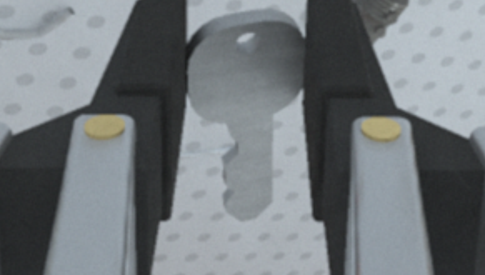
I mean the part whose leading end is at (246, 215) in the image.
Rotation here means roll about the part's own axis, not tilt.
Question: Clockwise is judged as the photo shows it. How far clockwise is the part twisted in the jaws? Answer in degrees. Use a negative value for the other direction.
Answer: -16
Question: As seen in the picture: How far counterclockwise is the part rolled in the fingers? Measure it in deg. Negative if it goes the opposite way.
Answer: 16
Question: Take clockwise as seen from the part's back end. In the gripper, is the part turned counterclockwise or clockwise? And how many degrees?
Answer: 16 degrees counterclockwise
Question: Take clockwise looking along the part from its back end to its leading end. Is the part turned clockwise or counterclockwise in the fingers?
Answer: counterclockwise
